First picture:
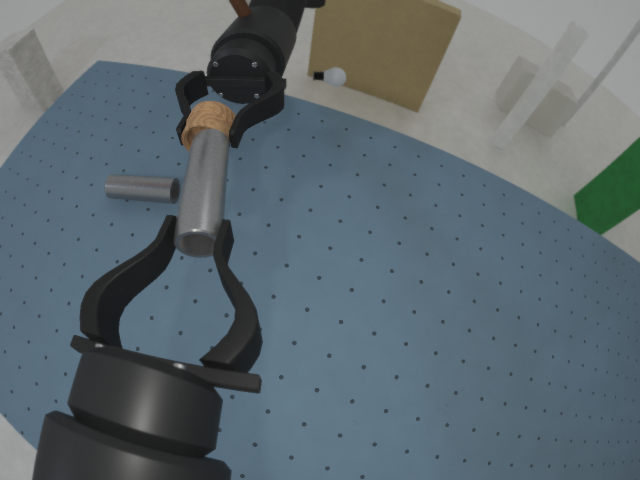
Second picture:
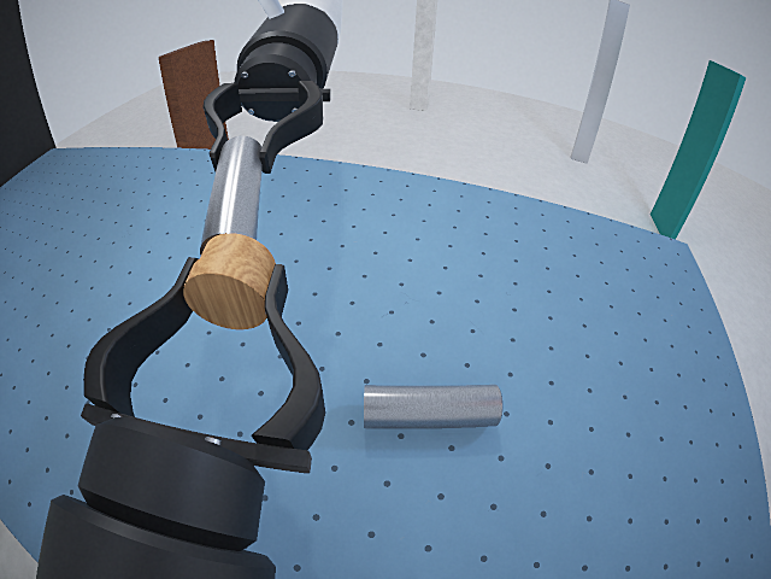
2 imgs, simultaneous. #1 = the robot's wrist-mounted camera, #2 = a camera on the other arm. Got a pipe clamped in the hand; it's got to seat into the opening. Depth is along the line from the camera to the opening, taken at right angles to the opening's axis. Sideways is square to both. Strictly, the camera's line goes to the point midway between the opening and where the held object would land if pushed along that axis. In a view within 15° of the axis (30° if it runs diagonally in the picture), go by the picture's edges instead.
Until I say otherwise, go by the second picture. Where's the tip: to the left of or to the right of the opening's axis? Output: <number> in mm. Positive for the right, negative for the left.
-6

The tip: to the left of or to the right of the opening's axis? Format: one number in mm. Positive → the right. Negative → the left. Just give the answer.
-6
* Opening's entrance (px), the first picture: (203, 142)
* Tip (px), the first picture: (210, 144)
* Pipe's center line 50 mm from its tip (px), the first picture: (202, 200)
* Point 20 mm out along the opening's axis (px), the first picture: (194, 164)
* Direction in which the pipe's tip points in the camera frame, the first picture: [-0.14, -0.83, 0.54]
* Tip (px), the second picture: (227, 253)
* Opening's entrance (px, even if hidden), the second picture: (239, 261)
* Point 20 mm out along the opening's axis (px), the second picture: (250, 230)
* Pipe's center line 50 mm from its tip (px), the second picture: (237, 183)
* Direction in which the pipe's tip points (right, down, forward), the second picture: [0.18, 0.81, -0.56]
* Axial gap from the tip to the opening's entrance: 3 mm
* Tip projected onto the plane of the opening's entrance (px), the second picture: (225, 258)
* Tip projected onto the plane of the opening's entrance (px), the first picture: (212, 141)
